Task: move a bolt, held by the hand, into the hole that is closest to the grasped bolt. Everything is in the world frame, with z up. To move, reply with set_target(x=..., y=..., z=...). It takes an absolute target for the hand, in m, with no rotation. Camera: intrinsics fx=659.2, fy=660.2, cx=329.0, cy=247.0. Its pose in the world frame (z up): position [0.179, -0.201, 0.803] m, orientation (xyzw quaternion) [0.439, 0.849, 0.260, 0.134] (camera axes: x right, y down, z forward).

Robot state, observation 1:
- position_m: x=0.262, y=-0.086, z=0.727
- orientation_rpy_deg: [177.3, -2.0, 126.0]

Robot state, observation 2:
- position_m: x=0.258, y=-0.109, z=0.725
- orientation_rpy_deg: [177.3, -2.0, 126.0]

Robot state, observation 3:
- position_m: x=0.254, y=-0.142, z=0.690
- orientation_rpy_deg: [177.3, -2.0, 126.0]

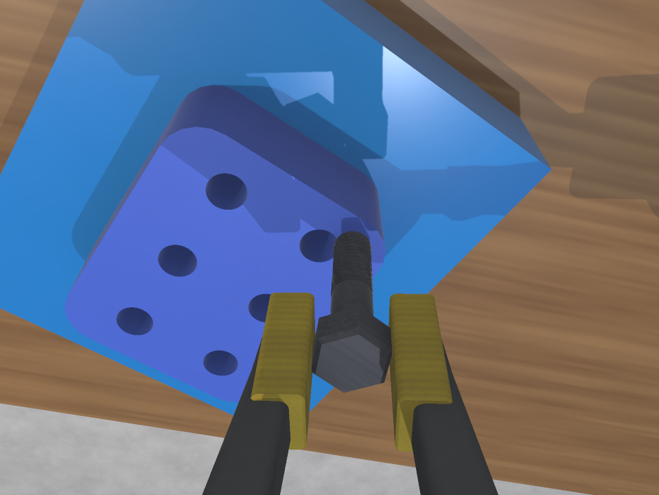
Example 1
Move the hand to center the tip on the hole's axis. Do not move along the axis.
set_target(x=0.260, y=-0.148, z=0.690)
